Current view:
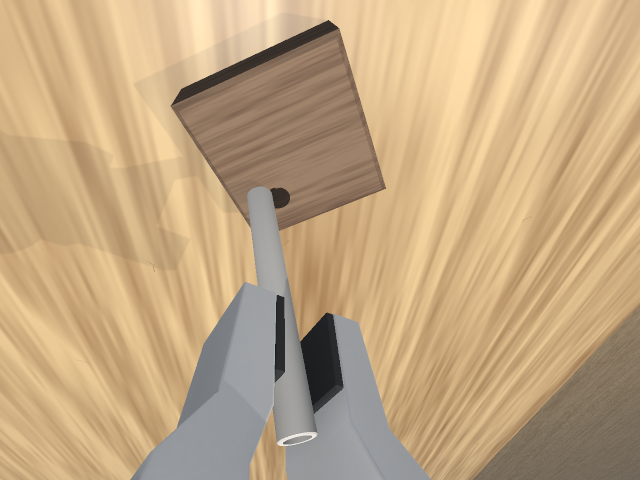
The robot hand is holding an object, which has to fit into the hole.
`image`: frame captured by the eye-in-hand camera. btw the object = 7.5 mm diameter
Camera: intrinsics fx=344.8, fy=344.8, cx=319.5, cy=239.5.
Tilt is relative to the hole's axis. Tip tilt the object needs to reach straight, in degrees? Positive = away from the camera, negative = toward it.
+10.8°

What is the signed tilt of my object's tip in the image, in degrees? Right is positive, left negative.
-5.1°

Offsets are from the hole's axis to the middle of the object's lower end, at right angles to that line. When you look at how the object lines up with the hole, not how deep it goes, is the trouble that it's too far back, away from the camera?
No

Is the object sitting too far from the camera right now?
No

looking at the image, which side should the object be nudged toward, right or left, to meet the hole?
right

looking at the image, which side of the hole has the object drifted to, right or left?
left

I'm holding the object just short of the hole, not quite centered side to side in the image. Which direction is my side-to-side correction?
Rightward.
